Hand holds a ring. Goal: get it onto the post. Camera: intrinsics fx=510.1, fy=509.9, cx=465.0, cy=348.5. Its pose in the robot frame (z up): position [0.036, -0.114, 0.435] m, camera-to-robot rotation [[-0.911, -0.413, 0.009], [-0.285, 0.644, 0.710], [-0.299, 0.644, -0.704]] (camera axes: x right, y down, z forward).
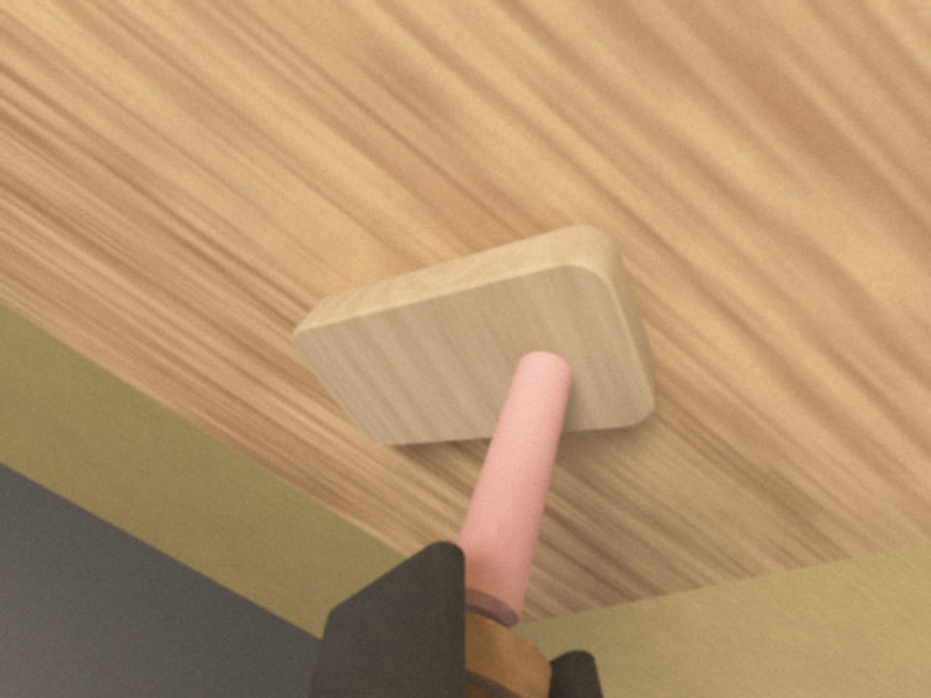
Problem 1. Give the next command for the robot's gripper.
It's lined up and straight, so push it straight on.

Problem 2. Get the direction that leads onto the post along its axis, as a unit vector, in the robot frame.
[0.00, 0.00, -1.00]

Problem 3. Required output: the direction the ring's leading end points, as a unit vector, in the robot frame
[0.00, 0.00, -1.00]

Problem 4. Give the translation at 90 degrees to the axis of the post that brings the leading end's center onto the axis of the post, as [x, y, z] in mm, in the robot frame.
[0.2, -0.2, 0.0]
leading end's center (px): (469, 643)
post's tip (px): (475, 617)
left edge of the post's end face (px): (445, 606)
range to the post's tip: 7.5 cm
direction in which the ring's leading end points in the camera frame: [0.30, -0.64, 0.70]
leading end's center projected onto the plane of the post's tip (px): (476, 618)
